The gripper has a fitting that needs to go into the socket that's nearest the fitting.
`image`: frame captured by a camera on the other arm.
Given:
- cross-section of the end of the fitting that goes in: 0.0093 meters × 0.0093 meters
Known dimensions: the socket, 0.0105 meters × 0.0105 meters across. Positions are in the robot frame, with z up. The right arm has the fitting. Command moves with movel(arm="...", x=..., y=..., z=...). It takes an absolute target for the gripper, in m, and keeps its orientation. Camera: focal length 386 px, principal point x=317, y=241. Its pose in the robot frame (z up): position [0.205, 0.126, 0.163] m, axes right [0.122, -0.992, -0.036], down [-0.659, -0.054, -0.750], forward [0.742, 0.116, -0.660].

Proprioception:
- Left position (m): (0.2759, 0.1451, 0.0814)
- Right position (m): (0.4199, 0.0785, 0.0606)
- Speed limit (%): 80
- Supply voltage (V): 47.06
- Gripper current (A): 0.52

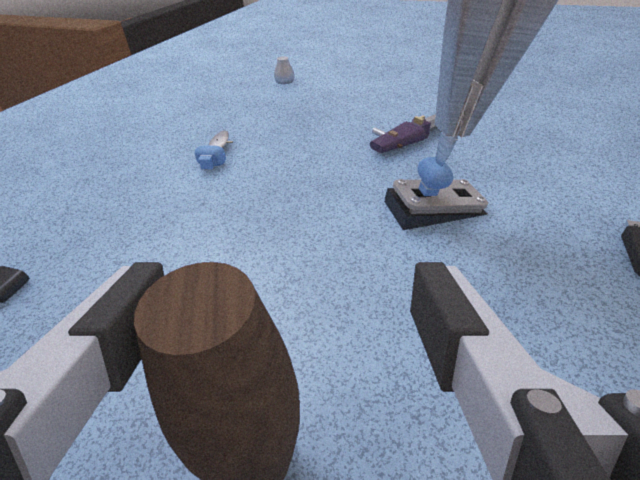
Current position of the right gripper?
(0.4199, 0.0785, 0.0606)
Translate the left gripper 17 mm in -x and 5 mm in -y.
movel(arm="left", x=0.2589, y=0.1401, z=0.0814)
